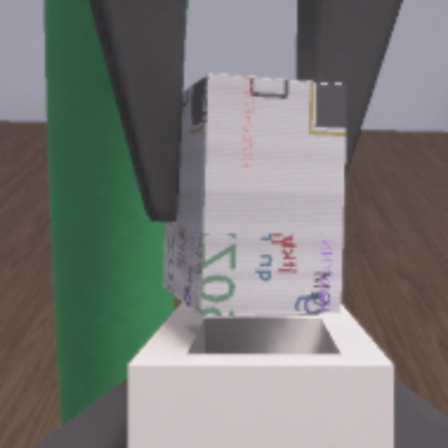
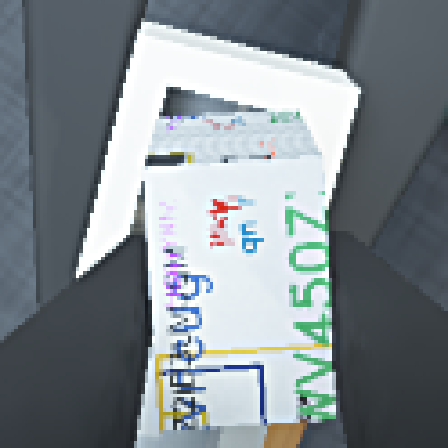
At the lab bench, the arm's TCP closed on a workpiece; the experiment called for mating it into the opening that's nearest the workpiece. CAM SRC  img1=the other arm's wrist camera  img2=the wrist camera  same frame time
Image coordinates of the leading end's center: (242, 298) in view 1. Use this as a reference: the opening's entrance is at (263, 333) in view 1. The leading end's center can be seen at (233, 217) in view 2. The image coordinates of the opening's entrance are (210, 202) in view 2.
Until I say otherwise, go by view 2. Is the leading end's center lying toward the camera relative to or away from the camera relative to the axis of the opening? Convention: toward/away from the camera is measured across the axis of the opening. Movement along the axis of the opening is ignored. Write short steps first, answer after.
View 2: leading end at (233, 217), opening at (210, 202)
View 1: leading end at (242, 298), opening at (263, 333)
Let g be the gap along the axis, d the offset away from view 2's camera, and s the offset to the right in view 2
s ≈ 2.7 mm
In view 2 it looks 2.1 mm out along the axis: 0.28 g + 0.96 d - 0.03 s = 2.1
In view 1 it looks 4.7 mm out along the axis: 0.98 g + 0.16 d - 0.06 s = 4.7
Solving: g = 4.8 mm, d = 0.9 mm
Answer: Away
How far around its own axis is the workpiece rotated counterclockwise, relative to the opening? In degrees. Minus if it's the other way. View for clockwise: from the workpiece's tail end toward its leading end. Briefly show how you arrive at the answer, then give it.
Across its leading end, its midline runs from (163, 222) to (303, 213)
Matched to the opening, that would run from (165, 200) to (301, 234)
So it's rolled about 18° counterclockwise
Answer: 18
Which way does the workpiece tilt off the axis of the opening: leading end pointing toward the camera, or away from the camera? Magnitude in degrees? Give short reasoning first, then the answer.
If it were straight, the workpiece would be seen about 17° from end-on
It's seen about 15° from end-on
Its tail end leans 17 - 15 = 2° toward the camera, so its leading end points away from the camera
Answer: Away, 2°
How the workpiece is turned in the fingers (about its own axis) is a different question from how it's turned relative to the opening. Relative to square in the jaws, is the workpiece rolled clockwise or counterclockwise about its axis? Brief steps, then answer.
Across its leading end, its midline runs from (163, 222) to (303, 213)
Square in the fingers, that would run from (162, 219) to (304, 216)
So it's rolled about 3° counterclockwise
Answer: Counterclockwise
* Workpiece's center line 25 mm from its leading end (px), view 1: (247, 117)
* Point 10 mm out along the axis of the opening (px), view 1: (263, 261)
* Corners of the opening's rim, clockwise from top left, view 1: (204, 318), (321, 318), (341, 354), (186, 354)
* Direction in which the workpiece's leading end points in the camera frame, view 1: [-0.03, 1.00, 0.00]
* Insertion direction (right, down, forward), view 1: [0.00, 1.00, -0.02]
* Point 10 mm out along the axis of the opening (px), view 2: (212, 225)
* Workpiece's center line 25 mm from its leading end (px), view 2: (239, 284)
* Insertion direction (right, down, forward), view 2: [-0.05, -0.10, 0.99]
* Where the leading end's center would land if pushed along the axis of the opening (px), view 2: (231, 206)
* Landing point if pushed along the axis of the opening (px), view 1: (242, 334)
